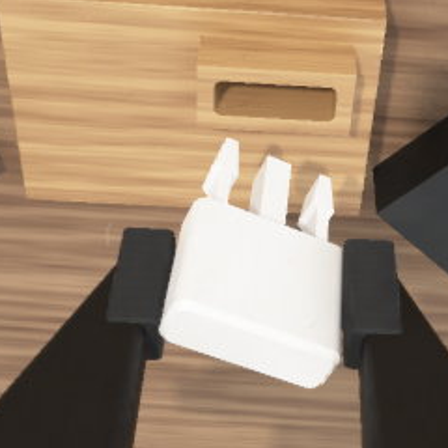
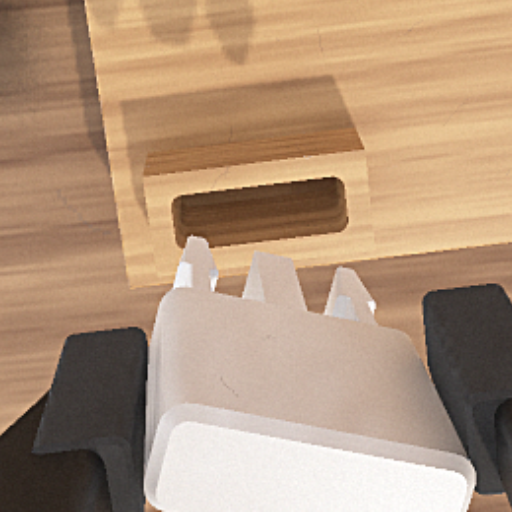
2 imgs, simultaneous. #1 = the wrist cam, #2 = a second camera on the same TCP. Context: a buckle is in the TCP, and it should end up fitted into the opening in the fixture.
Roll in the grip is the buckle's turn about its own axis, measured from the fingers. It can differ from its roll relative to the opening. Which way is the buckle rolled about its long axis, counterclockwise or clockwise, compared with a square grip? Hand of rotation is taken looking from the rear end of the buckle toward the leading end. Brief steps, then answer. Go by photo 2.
Across its leading end, its midline runs from (181, 261) to (348, 296)
Square in the fingers, that would run from (180, 291) to (350, 266)
So it's rolled about 21° clockwise
So: Clockwise

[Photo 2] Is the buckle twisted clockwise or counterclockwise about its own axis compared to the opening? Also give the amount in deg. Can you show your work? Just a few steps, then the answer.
Across its leading end, its midline runs from (181, 261) to (348, 296)
Matched to the opening, that would run from (180, 291) to (350, 266)
So it's rolled about 21° clockwise
So: 21 degrees clockwise
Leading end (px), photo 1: (272, 171)
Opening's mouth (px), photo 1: (275, 101)
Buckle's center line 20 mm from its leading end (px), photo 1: (262, 250)
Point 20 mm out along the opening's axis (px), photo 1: (272, 167)
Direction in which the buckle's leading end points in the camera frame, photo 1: [0.04, -0.65, 0.76]
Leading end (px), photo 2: (265, 278)
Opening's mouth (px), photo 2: (259, 213)
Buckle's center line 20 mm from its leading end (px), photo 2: (284, 362)
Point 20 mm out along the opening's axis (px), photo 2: (265, 275)
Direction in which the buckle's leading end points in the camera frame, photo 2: [-0.06, -0.19, 0.98]
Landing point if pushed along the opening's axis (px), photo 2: (259, 213)
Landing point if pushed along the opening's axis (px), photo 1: (275, 102)
